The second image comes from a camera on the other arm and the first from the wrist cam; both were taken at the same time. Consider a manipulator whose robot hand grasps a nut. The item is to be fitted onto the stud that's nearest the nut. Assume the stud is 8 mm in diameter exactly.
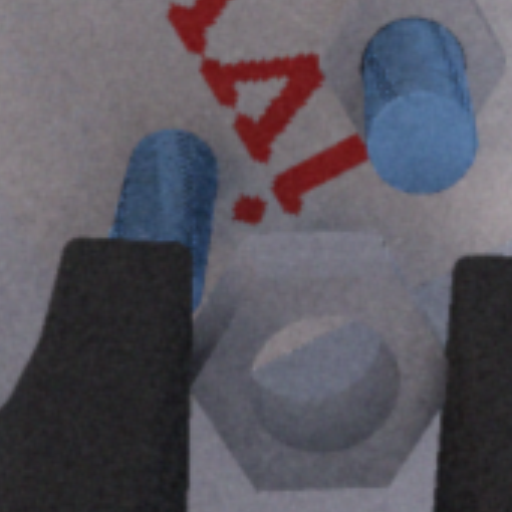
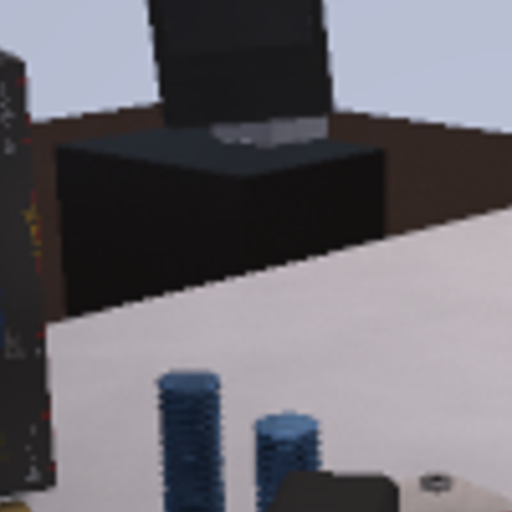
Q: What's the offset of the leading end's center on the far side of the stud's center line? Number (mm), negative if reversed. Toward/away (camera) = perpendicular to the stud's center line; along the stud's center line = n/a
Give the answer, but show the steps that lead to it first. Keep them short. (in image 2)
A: Image 2: leading end at (270, 128), stud at (286, 422)
Image 1: leading end at (309, 334), stud at (422, 145)
Let g be the gap along the axis, d the offset away from image 2's camera, and s the offset to the right in image 2
s ≈ -0.8 mm
In image 2 it looks 33.4 mm out along the axis: 0.95 g + 0.3 d = 33.4
In image 1 it looks -7.6 mm across the axis (right is positive): -0.99 d + 0.17 s = -7.6
Solving: g = 32.8 mm, d = 7.5 mm
=> 7.5
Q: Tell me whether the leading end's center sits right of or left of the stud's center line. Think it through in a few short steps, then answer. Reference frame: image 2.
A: Leading end at (270, 128), stud at (286, 422)
Gap along the axis ≈ 32.6 mm
Pushed straight on, it lands at (278, 403)
Its miss has a component of 7.1 px left
Scale that way ≈ 8.6 px/mm
Offset = 7.1 / 8.6 = 0.8 mm
=> Left
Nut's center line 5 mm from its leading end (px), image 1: (320, 371)
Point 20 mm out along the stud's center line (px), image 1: (434, 247)
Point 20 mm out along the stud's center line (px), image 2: (281, 252)
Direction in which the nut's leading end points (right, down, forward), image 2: [-0.03, 0.89, 0.46]
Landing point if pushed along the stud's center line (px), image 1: (314, 152)
